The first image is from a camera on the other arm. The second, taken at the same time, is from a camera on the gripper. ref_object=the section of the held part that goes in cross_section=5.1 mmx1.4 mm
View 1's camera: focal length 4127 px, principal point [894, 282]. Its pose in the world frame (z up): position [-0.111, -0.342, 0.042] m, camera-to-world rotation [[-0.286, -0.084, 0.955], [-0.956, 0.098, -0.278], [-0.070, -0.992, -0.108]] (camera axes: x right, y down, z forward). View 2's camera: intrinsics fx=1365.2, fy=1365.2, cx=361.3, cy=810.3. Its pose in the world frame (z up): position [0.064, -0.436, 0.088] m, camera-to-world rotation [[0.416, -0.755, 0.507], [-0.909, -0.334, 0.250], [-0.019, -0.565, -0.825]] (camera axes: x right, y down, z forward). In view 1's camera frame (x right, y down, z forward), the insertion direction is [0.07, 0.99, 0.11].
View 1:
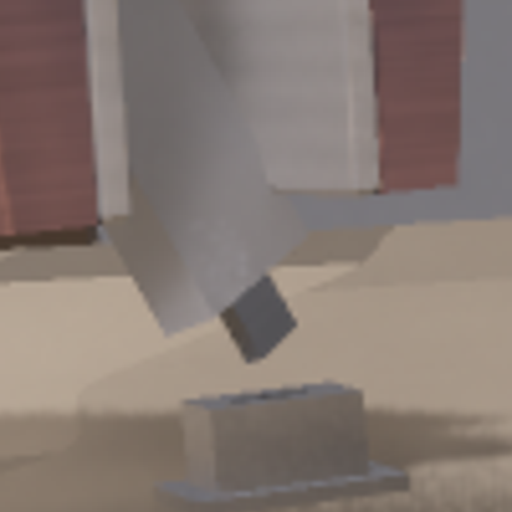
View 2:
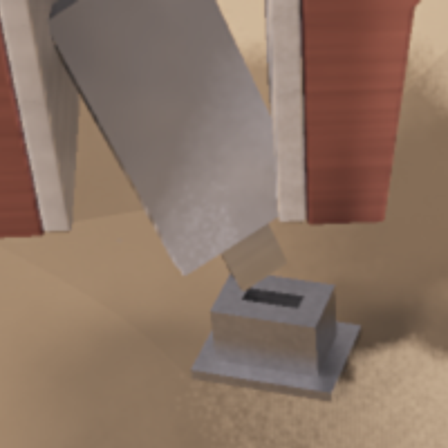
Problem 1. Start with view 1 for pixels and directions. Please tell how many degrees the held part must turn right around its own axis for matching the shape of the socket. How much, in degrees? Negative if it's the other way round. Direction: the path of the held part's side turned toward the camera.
-39

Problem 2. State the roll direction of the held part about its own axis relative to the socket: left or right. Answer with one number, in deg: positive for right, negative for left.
39

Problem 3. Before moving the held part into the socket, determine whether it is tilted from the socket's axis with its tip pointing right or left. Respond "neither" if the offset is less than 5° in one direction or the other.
Right

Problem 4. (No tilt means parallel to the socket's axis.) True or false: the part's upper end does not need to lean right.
false

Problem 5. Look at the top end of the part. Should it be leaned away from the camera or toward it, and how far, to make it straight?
Away from the camera, 6 degrees

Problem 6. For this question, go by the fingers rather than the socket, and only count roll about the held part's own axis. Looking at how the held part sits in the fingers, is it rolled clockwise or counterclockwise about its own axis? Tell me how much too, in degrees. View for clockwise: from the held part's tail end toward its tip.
Counterclockwise, 17°
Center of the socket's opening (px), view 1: [271, 395]
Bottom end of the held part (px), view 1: [273, 345]
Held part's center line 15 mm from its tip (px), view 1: [163, 151]
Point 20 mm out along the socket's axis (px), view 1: [246, 100]
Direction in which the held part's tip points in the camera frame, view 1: [0.45, 0.86, 0.25]
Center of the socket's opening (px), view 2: [272, 298]
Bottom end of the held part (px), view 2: [263, 275]
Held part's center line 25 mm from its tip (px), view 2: [125, 7]
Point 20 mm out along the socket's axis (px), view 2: [255, 93]
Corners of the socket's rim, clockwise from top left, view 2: [248, 287], [304, 296], [298, 308], [241, 299]
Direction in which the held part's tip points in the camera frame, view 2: [0.41, 0.62, 0.67]
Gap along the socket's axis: 3.6 mm
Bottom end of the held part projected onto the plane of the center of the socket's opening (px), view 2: [266, 308]
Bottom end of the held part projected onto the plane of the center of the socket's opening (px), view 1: [277, 398]

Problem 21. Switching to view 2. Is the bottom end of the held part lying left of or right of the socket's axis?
Left

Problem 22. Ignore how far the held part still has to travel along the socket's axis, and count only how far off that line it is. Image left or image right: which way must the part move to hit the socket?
Image right

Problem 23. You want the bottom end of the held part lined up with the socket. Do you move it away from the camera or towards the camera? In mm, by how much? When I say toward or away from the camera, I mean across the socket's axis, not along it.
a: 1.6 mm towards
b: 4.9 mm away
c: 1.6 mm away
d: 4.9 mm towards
c

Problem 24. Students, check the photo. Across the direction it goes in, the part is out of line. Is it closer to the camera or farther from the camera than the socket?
Closer
